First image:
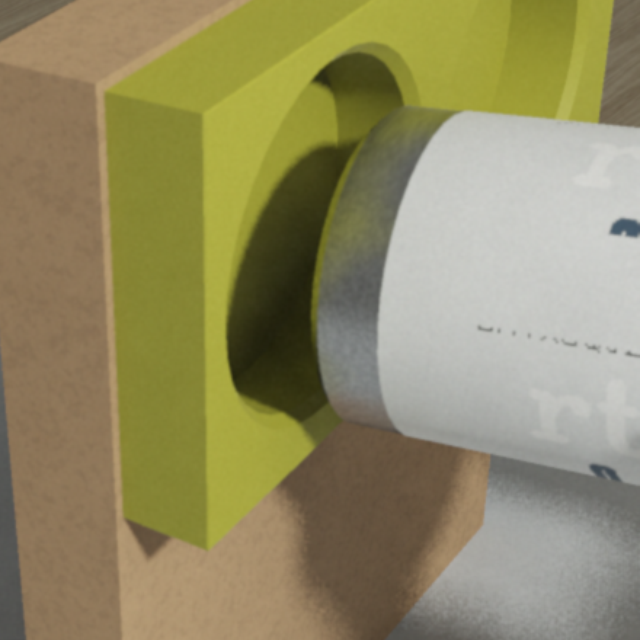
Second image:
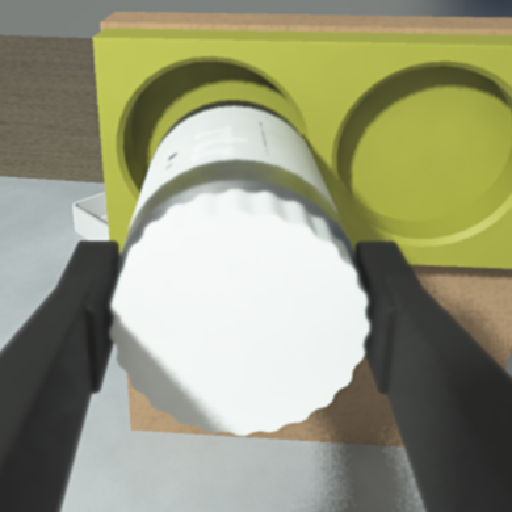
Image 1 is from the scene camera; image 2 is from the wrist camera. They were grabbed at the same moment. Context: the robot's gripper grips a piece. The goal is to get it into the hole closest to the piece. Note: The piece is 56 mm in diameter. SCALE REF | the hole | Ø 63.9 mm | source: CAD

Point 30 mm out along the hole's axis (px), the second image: (202, 188)
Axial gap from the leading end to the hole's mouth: 0.0048 m
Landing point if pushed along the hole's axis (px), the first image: (351, 258)
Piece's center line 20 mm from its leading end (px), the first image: (488, 283)
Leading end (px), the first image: (376, 265)
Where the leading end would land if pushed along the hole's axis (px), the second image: (233, 172)
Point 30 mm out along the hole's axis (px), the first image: (497, 285)
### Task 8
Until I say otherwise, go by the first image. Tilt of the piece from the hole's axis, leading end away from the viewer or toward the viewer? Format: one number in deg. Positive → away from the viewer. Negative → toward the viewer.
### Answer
-2
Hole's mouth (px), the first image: (331, 240)
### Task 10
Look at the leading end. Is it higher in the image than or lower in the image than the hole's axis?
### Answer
Lower
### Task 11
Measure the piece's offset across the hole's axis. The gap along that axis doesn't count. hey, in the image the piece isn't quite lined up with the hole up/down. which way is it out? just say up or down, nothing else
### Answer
down
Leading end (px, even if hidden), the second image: (232, 178)
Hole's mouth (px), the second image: (212, 152)
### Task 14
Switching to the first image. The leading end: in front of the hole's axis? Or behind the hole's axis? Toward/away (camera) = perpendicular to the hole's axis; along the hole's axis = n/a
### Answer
Behind
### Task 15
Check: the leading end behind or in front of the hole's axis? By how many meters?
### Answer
0.0102 m behind
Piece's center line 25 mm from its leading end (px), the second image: (233, 204)
